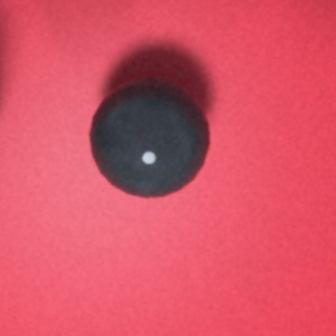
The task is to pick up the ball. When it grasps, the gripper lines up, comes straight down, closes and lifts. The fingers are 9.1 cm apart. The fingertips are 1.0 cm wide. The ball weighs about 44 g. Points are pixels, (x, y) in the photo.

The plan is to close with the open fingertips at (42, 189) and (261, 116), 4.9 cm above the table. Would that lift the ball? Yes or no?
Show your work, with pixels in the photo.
Way in: clear.
The fingers overlap it by 0.3 cm from their tips.
They meet a corner or a slope.
That's too steep for friction to hold.
Answer: No
